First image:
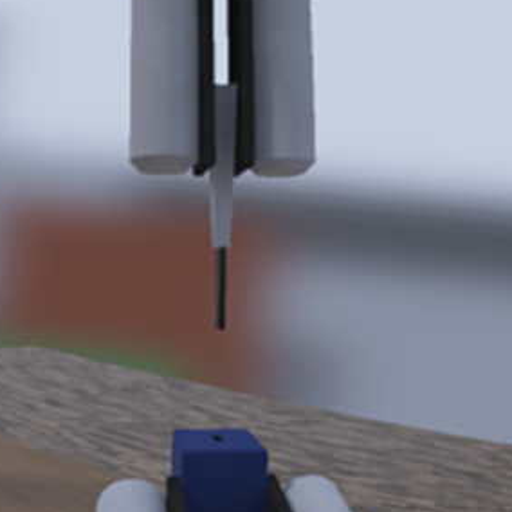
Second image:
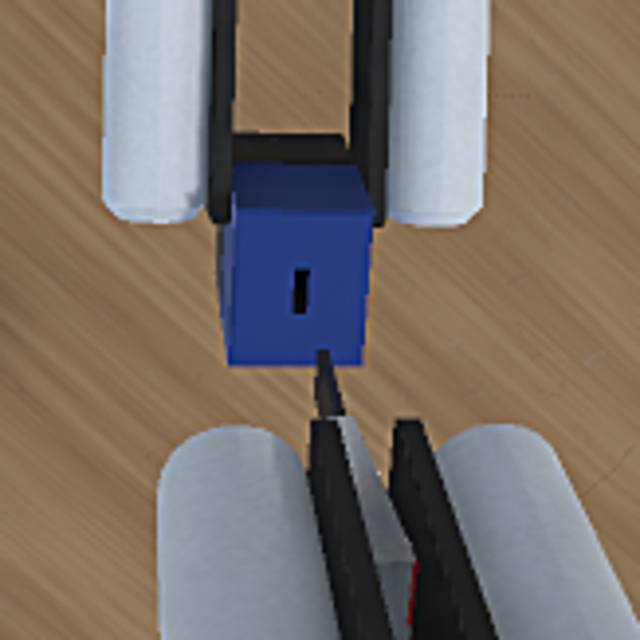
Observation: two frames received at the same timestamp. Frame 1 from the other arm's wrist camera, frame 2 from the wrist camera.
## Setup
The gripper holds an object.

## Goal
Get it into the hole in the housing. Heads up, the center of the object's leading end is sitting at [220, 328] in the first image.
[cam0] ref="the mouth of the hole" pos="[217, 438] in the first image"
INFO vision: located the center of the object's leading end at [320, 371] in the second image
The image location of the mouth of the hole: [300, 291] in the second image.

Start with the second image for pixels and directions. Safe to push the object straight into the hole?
Yes. It's lined up and straight, so slide it straight in.

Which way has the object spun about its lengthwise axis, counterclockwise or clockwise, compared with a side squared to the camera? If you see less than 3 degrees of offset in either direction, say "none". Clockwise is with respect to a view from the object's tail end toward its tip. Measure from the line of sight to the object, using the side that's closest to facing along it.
Clockwise

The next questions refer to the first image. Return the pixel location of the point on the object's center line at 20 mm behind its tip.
[221, 191]

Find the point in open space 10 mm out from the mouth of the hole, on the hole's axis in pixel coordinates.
[219, 371]

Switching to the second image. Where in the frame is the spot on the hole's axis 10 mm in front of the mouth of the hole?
[312, 338]

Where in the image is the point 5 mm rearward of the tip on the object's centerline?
[328, 399]

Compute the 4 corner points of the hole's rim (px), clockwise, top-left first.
[294, 268], [309, 268], [306, 314], [291, 314]

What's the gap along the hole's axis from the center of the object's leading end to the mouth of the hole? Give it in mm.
16.3 mm

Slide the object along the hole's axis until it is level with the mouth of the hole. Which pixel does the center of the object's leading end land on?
[300, 291]

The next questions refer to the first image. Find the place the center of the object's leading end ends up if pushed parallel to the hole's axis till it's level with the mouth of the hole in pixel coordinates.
[217, 438]
